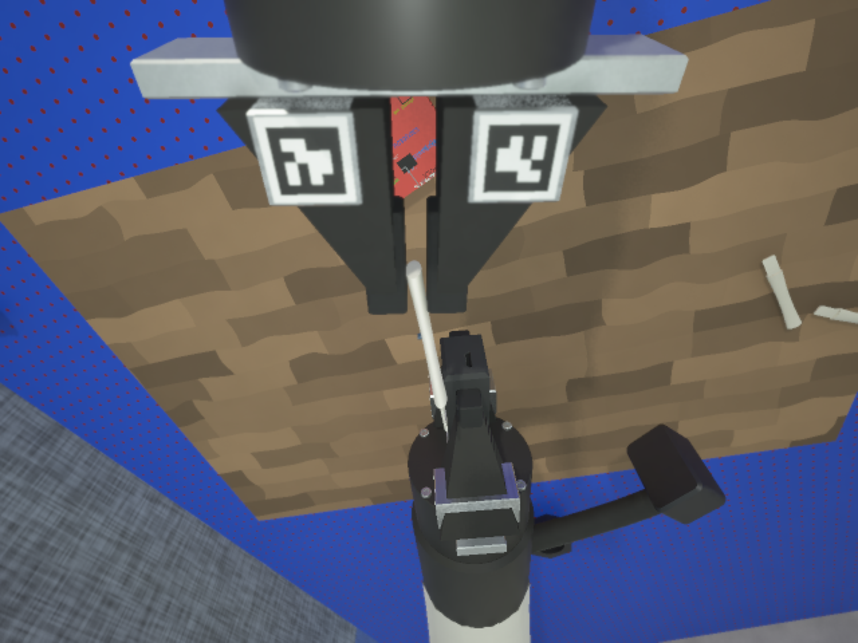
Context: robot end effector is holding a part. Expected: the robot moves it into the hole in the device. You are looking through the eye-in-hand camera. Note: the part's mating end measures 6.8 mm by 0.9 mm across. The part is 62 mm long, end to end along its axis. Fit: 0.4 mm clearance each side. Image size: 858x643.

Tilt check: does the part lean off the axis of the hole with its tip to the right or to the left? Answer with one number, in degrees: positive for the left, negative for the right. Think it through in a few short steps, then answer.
Tip at (445, 424)
50 mm back along its center line: (421, 306)
If it were straight, that would be at (435, 310)
The difference has a component of 14.0 px to the left
At about 3.76 px/mm, that's 14.0 / 3.76 = 3.7 mm
Its back end leans asin(3.7 / 50) = 4° that way, so its tip points to the right
Final answer: -4
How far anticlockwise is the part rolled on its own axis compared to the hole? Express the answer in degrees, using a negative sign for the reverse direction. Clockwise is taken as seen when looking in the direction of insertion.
-1
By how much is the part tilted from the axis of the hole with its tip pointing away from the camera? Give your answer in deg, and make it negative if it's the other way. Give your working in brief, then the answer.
If it were straight, the part would be seen about 36° from end-on
It's seen about 39° from end-on
Its back end leans 39 - 36 = 3° further from the camera, so its tip points nearer to the camera
Final answer: -3
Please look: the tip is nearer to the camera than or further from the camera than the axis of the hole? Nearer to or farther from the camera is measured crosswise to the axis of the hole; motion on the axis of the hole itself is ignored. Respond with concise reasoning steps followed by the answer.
Tip at (445, 424), hole at (468, 359)
Gap along the axis ≈ 0.3 mm
Pushed straight in, it lands at (446, 424)
Its miss has a component of 63.6 px nearer to the camera
Scale that way ≈ 2.15 px/mm
Offset = 63.6 / 2.15 = 29.6 mm
Final answer: Nearer
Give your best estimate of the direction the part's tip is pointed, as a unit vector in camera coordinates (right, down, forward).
[0.16, 0.78, 0.61]
